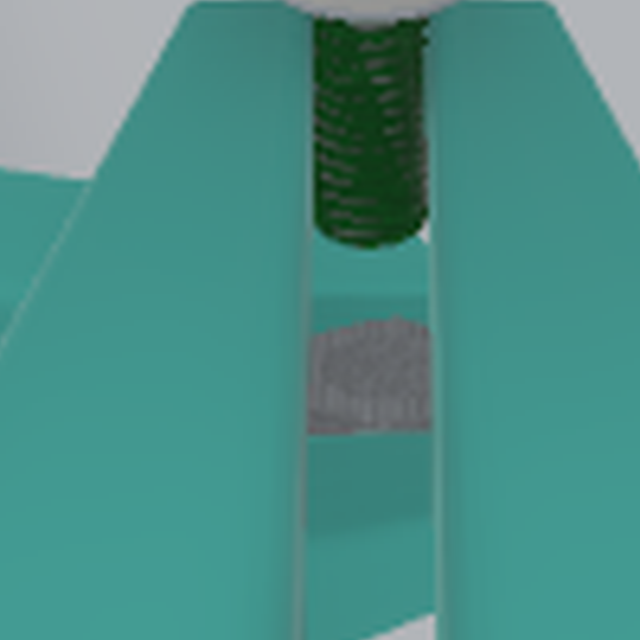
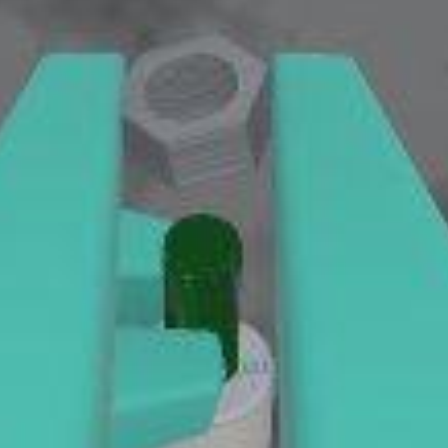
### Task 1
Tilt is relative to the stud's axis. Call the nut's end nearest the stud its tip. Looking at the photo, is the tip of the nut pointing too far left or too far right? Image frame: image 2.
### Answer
It's pointing too far right.
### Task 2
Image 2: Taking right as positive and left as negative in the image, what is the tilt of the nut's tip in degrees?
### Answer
10°
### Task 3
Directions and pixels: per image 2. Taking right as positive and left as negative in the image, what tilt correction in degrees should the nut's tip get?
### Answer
-10°
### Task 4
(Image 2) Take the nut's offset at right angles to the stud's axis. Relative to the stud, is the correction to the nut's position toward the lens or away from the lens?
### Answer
Toward the lens
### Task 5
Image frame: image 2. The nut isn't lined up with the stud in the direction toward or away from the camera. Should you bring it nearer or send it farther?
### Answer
Nearer
